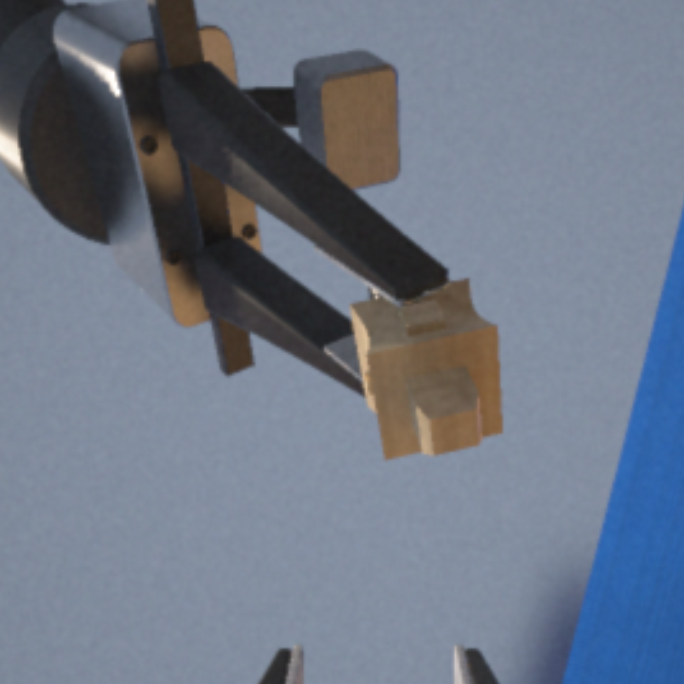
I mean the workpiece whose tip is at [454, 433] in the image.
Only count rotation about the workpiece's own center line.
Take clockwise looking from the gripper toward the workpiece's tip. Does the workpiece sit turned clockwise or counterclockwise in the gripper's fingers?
Clockwise

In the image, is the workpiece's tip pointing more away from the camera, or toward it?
Toward

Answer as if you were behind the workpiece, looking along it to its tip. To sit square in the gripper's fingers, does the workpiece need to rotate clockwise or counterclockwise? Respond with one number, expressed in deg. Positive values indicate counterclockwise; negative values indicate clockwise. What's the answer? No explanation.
5.0

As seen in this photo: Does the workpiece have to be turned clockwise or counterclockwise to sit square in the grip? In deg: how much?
5.0 degrees clockwise
